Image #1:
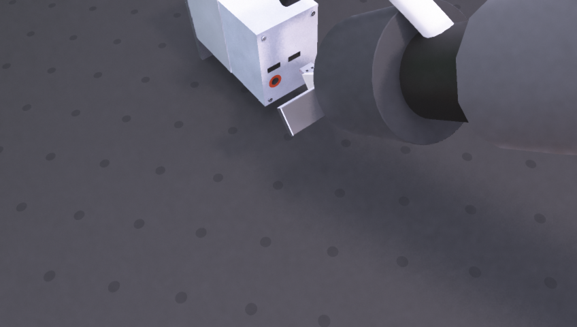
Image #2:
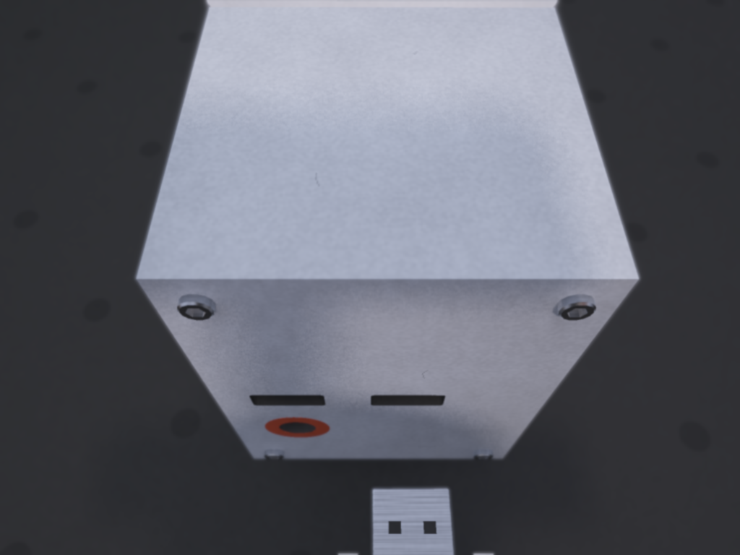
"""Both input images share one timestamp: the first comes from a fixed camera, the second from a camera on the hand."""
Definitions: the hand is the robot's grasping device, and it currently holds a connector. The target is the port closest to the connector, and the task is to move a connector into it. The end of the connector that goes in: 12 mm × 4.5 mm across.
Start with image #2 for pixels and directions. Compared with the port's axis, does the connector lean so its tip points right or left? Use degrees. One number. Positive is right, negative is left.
0
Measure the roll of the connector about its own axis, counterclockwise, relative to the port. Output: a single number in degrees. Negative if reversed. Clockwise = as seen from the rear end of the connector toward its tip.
0
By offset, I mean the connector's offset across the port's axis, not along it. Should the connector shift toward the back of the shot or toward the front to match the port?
Toward the front
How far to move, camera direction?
1 mm toward the camera.
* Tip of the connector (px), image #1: x=305, y=67
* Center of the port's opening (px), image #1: x=294, y=56
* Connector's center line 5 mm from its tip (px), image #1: x=309, y=70
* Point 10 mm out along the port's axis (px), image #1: x=301, y=63
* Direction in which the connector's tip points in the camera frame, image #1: [-0.60, -0.64, 0.47]
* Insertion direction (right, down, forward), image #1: [-0.60, -0.65, 0.47]
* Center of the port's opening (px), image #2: x=407, y=400
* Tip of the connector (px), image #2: x=409, y=490
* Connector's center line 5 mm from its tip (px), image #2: x=411, y=524
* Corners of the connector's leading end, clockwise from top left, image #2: x=372, y=488, x=449, y=487, x=445, y=493, x=372, y=494
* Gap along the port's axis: 0.015 m
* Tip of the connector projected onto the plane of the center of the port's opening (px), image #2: x=406, y=402
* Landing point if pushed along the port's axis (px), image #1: x=294, y=57
